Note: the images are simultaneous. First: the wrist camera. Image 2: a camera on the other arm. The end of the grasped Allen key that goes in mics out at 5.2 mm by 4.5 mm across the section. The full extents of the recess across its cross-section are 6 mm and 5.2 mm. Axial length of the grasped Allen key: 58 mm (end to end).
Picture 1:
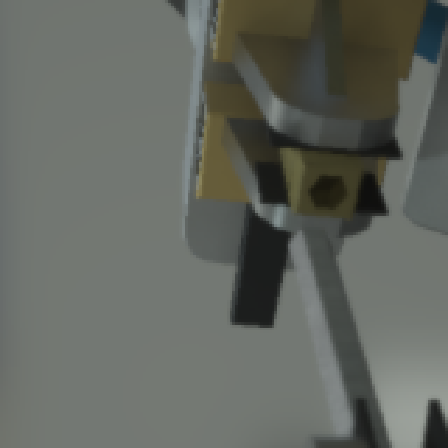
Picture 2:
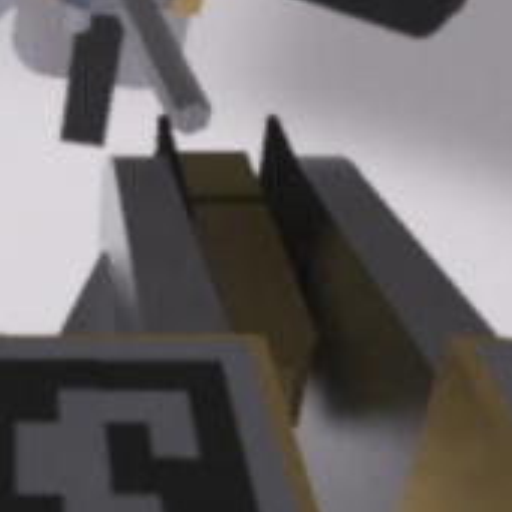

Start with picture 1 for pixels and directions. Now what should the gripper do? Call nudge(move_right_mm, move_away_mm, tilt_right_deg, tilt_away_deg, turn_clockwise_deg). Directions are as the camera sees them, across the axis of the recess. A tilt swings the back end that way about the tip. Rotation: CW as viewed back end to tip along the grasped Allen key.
nudge(3.9, 5.7, -1, -10, 6)
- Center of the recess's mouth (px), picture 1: (328, 192)
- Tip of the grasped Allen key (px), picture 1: (309, 241)
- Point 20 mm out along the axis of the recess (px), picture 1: (347, 260)
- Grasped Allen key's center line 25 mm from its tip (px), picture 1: (348, 386)
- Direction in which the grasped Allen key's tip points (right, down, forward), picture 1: [-0.08, -0.72, 0.69]
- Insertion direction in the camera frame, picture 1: [0.00, -0.60, 0.80]
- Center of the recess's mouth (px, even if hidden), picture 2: (196, 189)
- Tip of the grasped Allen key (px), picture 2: (192, 119)
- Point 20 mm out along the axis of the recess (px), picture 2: (168, 87)
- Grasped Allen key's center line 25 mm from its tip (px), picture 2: (138, 13)
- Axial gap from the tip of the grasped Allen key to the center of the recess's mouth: 23.0 mm
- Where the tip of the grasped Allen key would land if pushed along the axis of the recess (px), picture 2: (229, 240)
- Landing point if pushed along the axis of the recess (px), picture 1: (292, 164)
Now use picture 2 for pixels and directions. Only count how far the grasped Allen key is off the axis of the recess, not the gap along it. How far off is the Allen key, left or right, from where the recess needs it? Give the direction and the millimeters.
1.6 mm right
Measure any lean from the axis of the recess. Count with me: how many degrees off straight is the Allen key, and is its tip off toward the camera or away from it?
8 degrees, away from the camera.
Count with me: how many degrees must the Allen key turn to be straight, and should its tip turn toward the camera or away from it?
8 degrees, toward the camera.
